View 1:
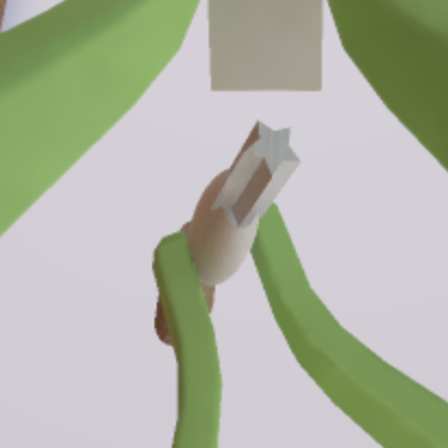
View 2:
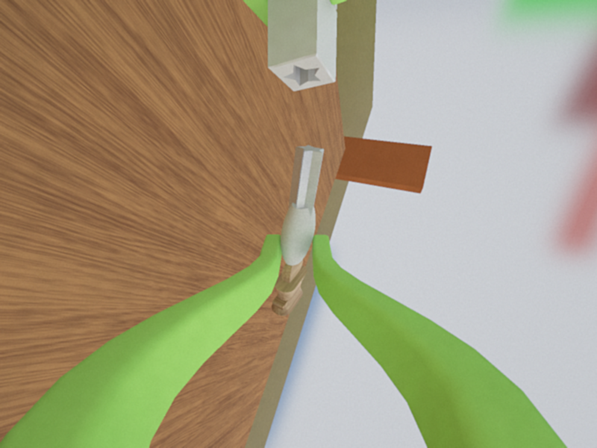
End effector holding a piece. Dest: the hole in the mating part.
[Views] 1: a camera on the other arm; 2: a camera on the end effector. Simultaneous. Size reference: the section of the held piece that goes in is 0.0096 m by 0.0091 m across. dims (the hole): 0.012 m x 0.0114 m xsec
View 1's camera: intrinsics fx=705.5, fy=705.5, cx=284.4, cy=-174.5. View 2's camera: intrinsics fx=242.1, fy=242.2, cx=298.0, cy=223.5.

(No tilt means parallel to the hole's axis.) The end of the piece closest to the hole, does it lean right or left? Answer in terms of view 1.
It leans right.

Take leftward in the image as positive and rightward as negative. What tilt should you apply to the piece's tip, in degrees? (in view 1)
17°

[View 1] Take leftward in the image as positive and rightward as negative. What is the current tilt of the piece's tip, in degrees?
-17°

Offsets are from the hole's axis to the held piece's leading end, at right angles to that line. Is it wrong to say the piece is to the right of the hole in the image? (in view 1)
No

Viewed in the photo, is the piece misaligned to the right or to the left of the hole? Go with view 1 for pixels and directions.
Right

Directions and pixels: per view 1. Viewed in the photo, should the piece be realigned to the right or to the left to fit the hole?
Left

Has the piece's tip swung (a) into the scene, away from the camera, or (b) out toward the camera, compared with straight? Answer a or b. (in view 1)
b

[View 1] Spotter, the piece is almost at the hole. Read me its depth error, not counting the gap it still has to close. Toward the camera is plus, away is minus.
-5 mm

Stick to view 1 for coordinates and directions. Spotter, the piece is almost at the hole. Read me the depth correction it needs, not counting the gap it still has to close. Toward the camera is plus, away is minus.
+5 mm
